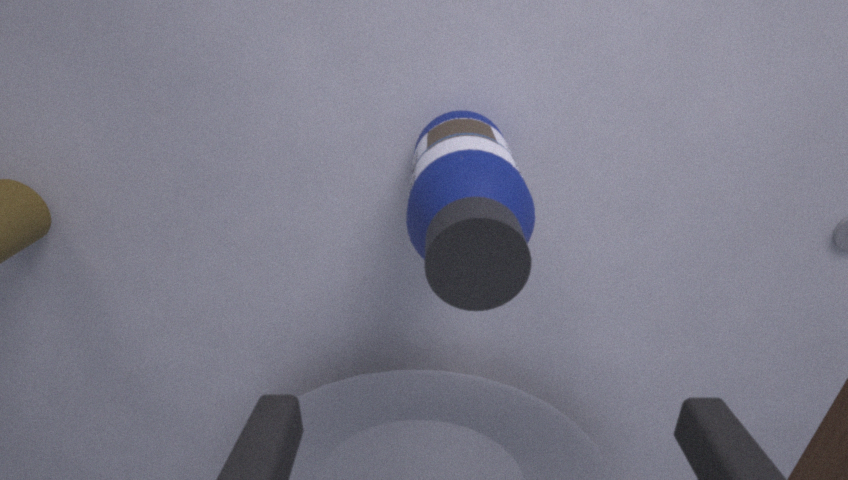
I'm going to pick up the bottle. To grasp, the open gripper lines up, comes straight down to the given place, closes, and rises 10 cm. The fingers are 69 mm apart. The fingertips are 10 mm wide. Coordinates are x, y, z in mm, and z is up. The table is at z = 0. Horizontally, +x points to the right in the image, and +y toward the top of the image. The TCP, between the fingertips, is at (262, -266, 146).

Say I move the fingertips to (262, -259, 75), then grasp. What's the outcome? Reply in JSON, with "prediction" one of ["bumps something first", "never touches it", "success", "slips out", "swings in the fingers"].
{"prediction": "success"}

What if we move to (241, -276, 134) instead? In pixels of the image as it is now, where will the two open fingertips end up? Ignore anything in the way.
(219, 407) and (541, 409)
